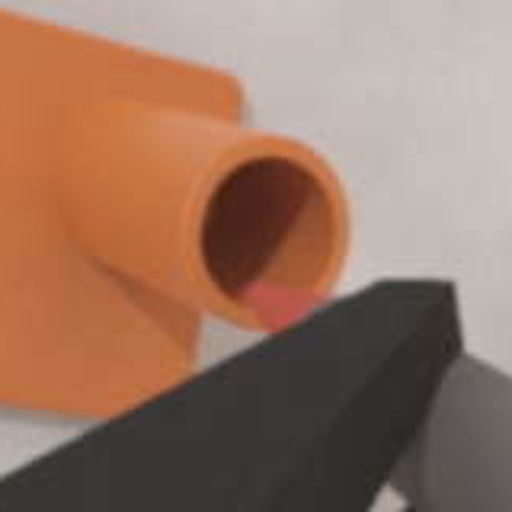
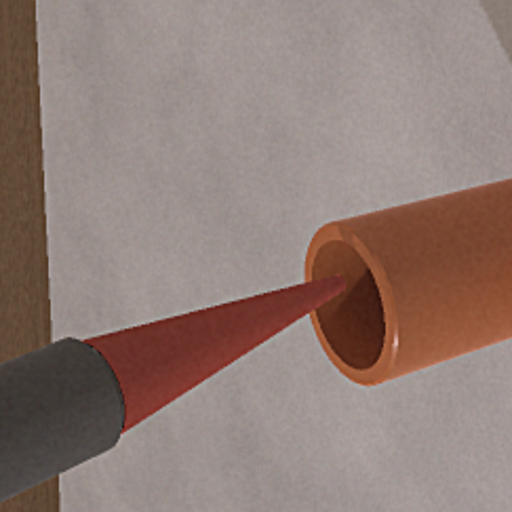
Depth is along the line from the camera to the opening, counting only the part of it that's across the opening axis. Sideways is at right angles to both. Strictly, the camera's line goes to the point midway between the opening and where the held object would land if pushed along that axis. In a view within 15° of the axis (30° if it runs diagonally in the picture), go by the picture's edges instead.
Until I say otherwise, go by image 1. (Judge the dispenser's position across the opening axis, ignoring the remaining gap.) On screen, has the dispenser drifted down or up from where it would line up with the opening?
Down
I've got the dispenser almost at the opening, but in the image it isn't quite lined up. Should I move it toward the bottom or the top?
top
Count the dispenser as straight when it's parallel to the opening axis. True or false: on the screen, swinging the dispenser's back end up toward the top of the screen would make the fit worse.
False
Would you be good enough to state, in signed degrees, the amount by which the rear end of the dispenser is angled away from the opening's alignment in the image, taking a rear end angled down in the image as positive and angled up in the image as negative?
+4°
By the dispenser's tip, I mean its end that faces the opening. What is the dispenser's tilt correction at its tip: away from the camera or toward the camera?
The tip needs 11° toward the camera.
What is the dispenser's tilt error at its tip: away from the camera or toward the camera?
The tip is off by 11° away from the camera.
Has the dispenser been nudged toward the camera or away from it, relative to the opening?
Toward it
